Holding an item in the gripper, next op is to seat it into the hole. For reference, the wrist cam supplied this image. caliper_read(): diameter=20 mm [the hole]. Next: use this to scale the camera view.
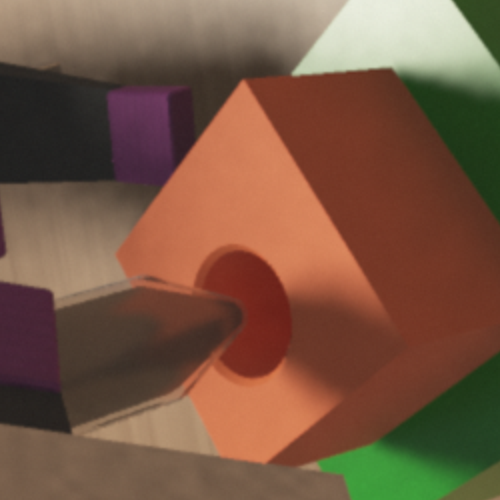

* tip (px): (236,313)
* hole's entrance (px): (239,316)
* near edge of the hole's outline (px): (284,306)
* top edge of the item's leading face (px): (232,298)
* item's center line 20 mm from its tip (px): (138,344)
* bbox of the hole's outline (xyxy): [196, 251, 286, 379]
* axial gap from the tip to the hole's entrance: 1.5 mm
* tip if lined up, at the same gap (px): (231,317)
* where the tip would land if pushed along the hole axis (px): (243,312)
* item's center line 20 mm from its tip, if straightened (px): (130,336)
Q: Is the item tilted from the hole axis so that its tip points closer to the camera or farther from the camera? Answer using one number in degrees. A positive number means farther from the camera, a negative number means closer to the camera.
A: 3
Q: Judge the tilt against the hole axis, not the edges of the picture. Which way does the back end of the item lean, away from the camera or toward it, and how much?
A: Toward the camera, 3 degrees.
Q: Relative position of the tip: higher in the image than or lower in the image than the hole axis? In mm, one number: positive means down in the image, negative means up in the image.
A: -0.4
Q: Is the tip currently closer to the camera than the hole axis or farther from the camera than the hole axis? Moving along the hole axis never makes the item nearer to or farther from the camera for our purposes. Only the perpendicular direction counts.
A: closer
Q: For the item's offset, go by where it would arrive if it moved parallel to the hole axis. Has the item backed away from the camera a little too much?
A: No
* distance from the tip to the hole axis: 1.3 mm
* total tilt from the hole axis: 5°
